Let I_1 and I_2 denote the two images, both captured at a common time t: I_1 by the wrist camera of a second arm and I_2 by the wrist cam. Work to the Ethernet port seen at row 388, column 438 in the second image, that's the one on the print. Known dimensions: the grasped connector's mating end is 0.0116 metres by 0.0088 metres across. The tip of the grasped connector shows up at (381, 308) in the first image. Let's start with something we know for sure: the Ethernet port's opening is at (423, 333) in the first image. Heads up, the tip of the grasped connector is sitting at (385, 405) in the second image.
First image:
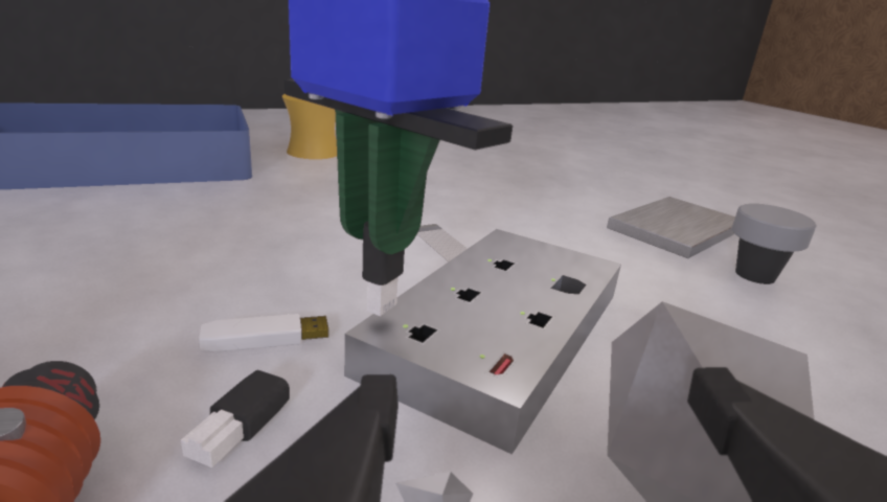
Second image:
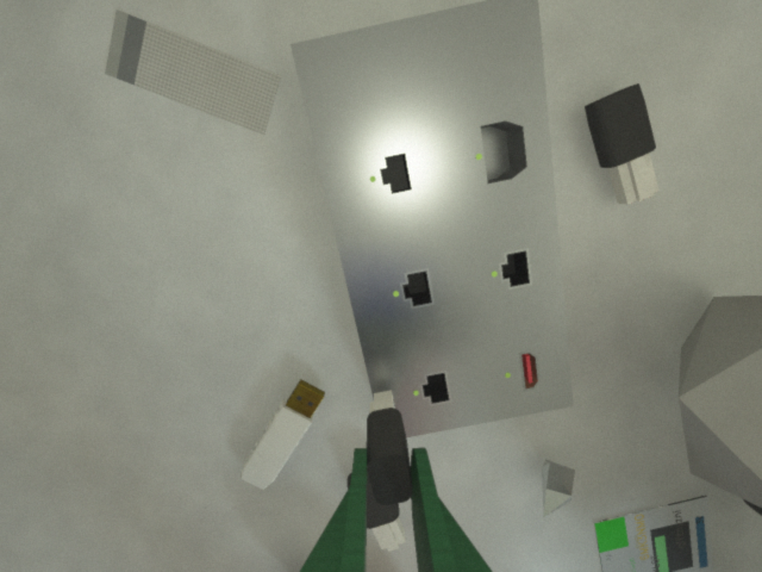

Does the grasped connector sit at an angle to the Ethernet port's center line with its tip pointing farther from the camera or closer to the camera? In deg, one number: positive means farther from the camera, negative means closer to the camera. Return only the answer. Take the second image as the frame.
-0.2

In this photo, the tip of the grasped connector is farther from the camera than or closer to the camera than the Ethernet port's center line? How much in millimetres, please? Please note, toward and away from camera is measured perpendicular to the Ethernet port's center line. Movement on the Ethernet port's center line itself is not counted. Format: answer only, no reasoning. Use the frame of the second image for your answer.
0.6 mm farther

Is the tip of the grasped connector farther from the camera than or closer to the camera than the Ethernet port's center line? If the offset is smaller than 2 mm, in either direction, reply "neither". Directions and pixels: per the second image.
neither

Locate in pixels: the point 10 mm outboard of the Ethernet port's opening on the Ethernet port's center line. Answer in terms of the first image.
(424, 312)

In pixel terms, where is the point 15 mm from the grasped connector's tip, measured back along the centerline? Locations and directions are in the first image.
(383, 275)

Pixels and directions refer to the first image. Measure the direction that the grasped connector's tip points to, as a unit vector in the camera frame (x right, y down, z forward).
[-0.08, 0.90, 0.42]

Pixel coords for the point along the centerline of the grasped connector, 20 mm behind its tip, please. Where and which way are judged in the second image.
(387, 439)

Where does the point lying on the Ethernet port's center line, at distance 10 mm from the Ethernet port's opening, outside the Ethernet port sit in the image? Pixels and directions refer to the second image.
(442, 402)

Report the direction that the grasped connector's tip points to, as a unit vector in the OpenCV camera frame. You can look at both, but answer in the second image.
[-0.02, -0.27, 0.96]

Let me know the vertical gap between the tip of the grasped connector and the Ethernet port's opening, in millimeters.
4.5

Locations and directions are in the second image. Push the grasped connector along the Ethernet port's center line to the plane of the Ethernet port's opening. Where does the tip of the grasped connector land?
(385, 398)

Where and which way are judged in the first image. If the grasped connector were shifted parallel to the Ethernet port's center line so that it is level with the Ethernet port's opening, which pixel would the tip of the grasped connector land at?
(381, 317)

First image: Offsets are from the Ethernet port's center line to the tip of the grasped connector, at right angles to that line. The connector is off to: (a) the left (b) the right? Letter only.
a

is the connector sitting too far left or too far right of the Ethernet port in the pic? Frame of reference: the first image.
too far left
